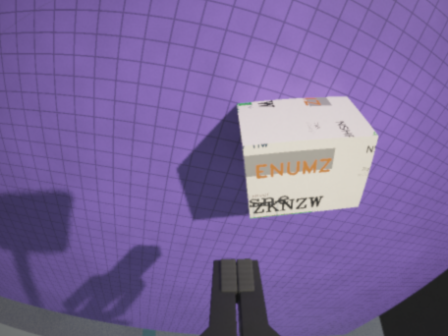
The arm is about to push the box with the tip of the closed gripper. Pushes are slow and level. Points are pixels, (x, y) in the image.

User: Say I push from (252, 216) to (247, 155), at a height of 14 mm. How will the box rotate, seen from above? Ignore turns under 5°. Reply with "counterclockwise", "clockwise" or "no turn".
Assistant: clockwise
